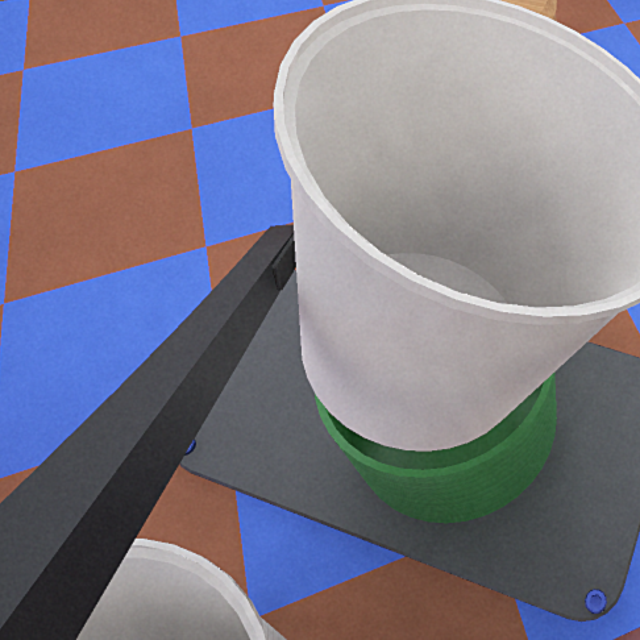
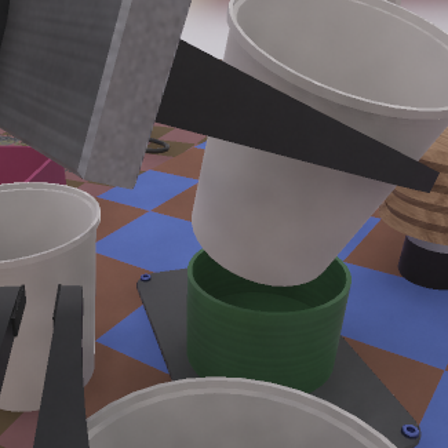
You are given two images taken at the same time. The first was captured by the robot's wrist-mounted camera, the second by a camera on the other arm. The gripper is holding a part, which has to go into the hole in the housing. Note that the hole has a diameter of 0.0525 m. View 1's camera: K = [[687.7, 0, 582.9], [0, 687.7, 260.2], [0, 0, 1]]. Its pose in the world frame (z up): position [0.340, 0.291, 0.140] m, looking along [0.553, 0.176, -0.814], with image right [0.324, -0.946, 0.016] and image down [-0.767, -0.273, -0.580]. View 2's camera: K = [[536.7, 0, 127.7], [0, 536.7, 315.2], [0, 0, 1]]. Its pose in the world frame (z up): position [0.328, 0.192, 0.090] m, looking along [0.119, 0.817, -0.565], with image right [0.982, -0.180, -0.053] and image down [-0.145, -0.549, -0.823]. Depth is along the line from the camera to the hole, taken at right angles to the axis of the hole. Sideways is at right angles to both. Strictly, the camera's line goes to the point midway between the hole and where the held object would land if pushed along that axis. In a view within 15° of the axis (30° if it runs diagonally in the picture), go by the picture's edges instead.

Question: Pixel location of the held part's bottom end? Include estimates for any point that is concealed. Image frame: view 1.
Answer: [421, 342]
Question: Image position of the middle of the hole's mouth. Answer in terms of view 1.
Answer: [435, 359]
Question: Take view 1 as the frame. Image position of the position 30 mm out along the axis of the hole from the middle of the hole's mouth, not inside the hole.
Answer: [411, 289]
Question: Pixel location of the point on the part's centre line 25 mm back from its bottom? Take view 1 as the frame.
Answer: [448, 278]
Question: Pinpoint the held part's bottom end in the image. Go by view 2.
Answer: [261, 231]
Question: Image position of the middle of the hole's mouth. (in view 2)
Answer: [267, 270]
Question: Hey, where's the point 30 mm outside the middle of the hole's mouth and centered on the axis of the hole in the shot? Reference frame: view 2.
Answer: [275, 188]
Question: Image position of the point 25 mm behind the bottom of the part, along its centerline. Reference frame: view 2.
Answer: [291, 170]
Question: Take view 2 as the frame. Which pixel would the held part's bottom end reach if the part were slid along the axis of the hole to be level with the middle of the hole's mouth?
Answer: [257, 273]
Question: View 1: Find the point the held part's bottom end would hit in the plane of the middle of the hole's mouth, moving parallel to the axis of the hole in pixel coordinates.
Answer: [433, 376]
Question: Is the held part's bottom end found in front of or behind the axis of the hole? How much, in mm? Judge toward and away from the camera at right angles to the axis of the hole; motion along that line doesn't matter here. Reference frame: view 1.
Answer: 4 mm in front
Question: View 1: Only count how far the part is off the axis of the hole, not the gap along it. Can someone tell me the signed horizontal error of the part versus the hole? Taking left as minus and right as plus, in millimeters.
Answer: -2 mm
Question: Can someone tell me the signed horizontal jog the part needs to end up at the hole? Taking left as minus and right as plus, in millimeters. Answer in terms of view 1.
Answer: +2 mm
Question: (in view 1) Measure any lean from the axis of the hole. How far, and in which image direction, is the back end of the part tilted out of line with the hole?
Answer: 20.2° to the right
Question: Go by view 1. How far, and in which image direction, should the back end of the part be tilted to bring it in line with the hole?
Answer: 20.2° to the left
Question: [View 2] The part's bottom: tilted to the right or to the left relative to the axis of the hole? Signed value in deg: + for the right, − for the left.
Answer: -16.1
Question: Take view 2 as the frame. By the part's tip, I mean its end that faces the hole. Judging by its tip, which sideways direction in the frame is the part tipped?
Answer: Left
